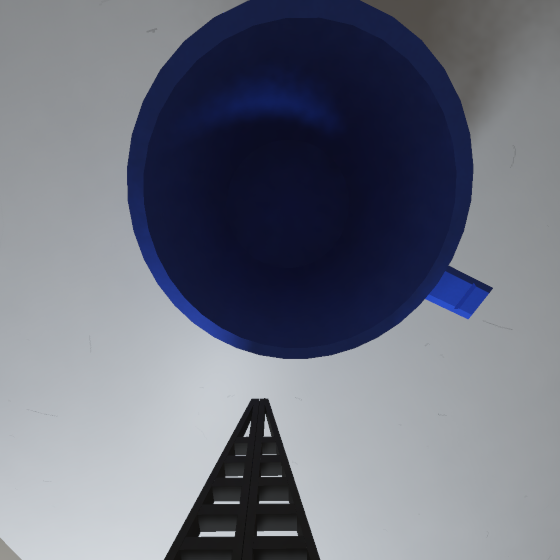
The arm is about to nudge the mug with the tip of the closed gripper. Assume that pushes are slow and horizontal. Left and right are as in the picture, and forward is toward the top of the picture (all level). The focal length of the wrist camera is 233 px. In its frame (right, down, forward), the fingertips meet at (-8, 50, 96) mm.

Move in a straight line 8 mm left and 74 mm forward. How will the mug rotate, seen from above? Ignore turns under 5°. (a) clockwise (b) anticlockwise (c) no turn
a

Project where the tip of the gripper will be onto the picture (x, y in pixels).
(229, 217)

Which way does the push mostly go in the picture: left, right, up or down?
up

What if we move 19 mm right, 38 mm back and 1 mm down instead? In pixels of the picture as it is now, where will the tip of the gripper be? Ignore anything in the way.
(303, 465)

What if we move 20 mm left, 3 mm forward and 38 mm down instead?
(230, 343)

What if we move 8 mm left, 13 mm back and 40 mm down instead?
(251, 366)

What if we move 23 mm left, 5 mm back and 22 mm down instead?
(218, 374)
